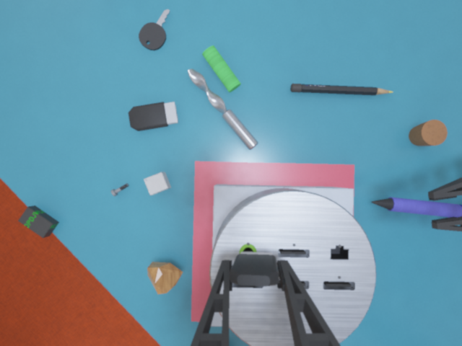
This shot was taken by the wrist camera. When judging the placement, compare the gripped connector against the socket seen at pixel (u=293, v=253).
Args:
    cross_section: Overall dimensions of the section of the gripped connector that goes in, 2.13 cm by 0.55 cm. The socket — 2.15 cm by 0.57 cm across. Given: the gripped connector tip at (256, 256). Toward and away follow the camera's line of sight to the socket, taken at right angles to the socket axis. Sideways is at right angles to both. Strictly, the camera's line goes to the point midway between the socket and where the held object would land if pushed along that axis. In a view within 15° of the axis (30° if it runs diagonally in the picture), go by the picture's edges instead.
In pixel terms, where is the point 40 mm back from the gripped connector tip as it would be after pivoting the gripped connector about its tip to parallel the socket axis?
(263, 279)
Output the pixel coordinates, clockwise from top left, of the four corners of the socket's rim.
(278, 248), (309, 249), (309, 257), (277, 257)
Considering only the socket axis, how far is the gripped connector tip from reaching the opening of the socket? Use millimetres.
3.3 mm
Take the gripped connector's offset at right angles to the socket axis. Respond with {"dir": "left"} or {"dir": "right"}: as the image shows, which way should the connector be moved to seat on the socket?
{"dir": "right"}
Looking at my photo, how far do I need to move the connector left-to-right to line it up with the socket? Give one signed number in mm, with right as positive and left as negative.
+22.6 mm
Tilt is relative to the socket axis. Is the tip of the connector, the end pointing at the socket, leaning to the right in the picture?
Yes
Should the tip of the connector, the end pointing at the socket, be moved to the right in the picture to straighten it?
No
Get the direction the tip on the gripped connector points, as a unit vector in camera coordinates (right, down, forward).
[0.12, 0.06, 0.99]
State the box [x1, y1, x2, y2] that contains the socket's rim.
[277, 248, 309, 257]
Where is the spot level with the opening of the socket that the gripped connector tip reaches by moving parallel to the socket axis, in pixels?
(256, 254)
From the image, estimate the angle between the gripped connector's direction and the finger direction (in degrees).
30°
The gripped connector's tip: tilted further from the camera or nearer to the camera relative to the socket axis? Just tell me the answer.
further
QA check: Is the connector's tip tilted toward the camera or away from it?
The tip is tilted 6° away from the camera.
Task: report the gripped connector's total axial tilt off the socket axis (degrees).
8°
